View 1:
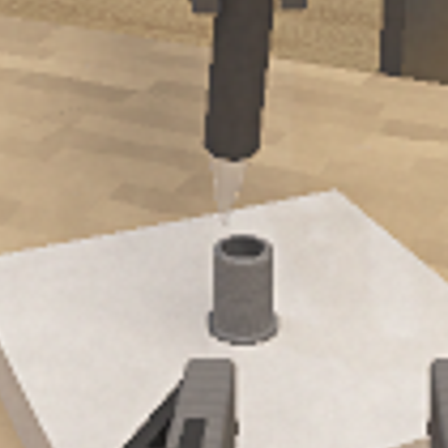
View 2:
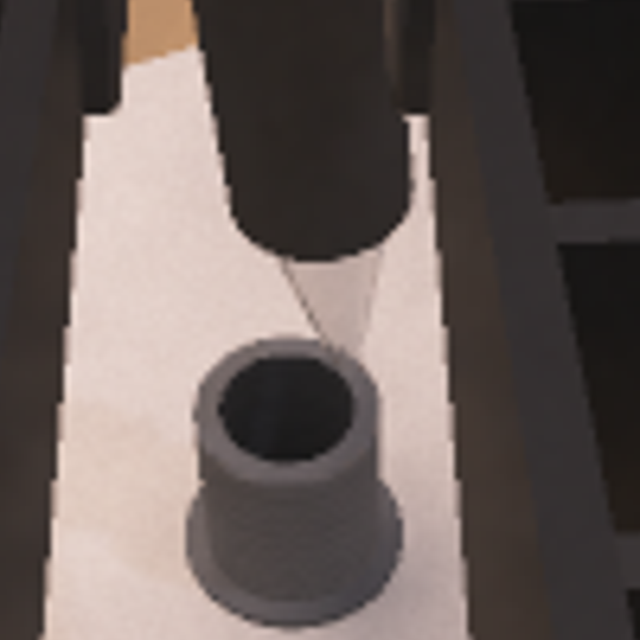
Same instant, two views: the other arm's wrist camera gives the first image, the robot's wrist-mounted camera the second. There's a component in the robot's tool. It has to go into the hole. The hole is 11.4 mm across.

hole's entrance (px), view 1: (243, 247)
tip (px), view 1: (223, 223)
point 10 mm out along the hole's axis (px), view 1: (243, 213)
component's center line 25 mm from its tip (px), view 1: (232, 136)
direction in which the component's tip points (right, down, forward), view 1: [-0.12, 0.91, 0.40]
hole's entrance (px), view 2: (286, 407)
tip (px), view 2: (347, 362)
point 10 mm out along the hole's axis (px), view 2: (283, 345)
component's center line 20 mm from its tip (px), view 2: (324, 211)
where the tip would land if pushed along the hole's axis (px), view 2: (347, 406)
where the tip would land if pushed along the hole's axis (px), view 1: (223, 248)
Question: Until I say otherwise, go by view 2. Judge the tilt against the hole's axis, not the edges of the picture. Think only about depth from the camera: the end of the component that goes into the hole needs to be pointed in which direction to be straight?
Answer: Away from the camera
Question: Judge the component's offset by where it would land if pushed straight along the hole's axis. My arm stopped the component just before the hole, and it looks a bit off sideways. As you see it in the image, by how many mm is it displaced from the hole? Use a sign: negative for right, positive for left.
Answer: -5.1 mm
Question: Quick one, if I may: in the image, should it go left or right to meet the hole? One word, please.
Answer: left
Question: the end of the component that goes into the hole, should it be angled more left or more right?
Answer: left
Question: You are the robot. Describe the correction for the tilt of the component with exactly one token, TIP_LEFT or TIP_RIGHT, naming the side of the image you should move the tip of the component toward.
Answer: TIP_LEFT
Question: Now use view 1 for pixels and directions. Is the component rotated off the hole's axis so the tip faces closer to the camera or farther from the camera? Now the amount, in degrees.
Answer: 3° farther
